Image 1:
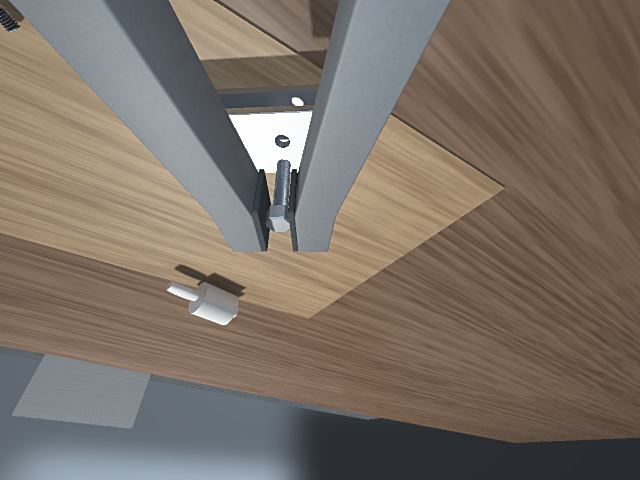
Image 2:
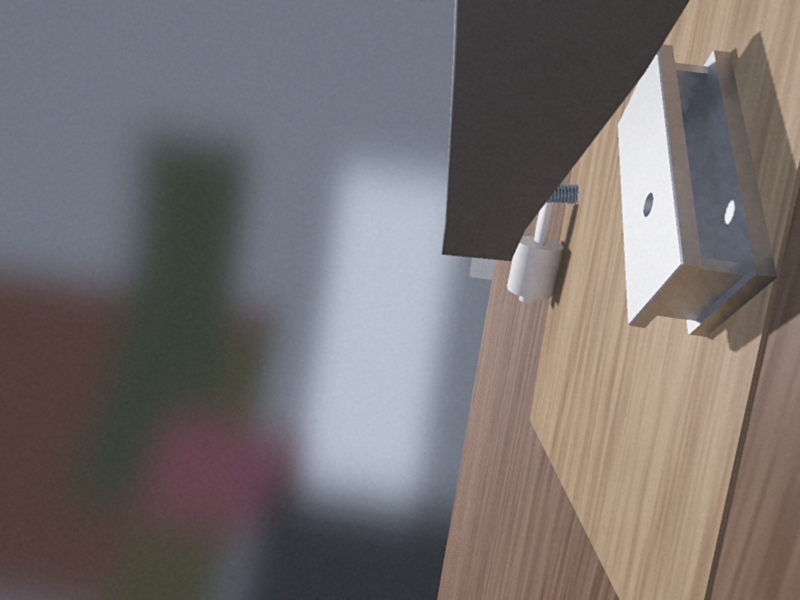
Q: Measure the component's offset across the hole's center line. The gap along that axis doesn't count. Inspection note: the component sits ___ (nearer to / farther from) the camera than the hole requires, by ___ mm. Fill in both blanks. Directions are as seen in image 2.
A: Nearer to, 5.6 mm
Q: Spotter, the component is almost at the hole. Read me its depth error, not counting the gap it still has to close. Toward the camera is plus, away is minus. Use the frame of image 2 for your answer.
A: +5.6 mm
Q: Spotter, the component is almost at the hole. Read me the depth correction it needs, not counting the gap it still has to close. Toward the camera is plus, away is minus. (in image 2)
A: -5.6 mm
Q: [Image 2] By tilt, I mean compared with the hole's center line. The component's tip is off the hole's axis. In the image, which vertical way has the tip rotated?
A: Up
